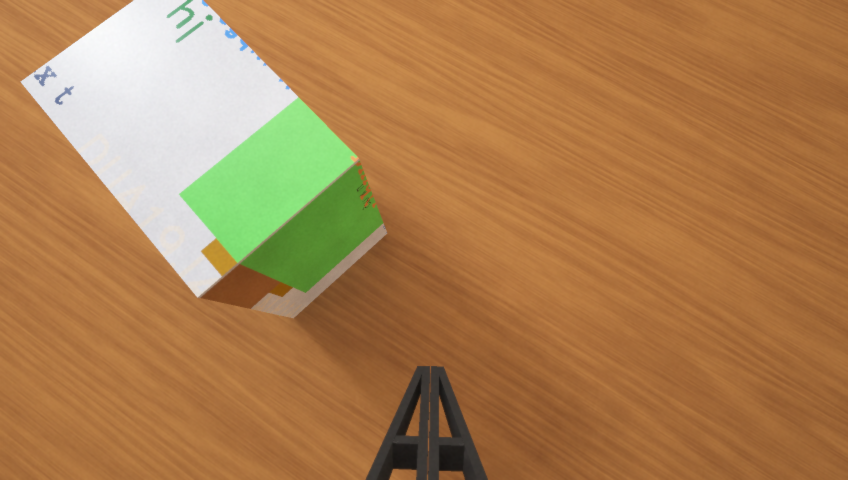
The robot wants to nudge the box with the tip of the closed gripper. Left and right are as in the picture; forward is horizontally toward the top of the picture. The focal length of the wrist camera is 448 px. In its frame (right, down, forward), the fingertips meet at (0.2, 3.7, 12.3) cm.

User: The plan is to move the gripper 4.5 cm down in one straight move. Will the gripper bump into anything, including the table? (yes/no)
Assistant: no

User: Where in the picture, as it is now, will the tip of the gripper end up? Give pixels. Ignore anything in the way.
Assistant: (430, 367)

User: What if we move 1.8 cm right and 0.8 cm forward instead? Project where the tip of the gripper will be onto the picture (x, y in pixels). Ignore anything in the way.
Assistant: (494, 345)

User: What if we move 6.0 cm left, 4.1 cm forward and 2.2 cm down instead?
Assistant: (257, 246)
